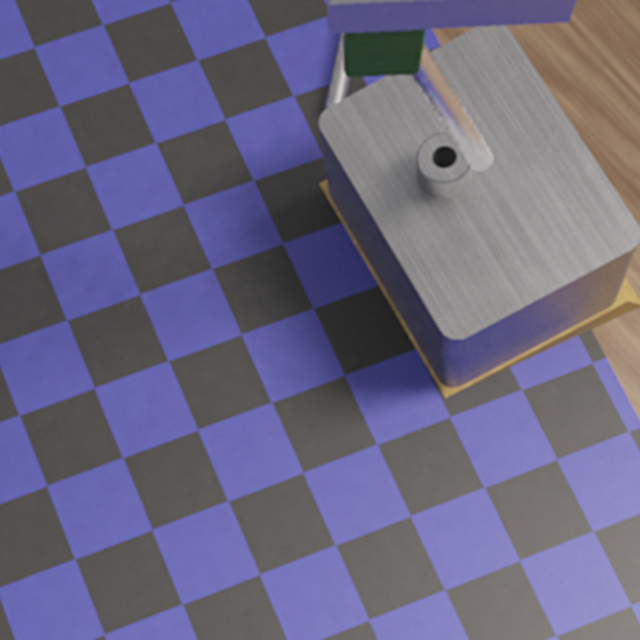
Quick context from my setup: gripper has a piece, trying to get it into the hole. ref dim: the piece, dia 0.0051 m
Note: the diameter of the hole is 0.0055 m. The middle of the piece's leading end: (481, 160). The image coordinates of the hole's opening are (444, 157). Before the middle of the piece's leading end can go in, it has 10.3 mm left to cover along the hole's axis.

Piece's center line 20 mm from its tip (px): (455, 119)
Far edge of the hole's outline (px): (445, 145)
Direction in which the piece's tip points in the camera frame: [0.45, 0.19, 0.87]
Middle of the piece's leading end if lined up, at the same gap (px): (445, 134)
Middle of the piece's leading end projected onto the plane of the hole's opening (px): (479, 182)
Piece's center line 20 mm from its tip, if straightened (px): (486, 114)
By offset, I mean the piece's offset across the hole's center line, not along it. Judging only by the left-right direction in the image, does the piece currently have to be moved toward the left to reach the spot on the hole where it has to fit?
Yes
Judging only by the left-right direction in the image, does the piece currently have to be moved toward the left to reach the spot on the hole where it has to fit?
Yes
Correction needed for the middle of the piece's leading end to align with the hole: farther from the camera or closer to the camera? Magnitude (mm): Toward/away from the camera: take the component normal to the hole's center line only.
5.8 mm farther
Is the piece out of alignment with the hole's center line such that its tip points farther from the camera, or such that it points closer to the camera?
Farther
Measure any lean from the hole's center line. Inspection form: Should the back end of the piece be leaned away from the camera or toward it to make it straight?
The back end should be leaned 2.1° away from the camera.
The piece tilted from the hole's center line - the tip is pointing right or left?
Right
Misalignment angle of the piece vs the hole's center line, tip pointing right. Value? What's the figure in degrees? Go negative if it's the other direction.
17.5
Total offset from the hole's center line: 9.9 mm
